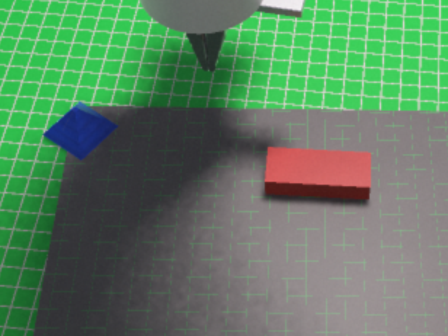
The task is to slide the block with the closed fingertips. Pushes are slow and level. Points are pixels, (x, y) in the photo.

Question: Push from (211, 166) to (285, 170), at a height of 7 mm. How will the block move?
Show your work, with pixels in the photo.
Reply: In the photo, it goes mostly right.
The center of mass is at (318, 173).
The push's line passes through the center of mass.
Pushing right, through the center of mass, slides it with almost no turn.
Answer: It slides along with almost no turn.
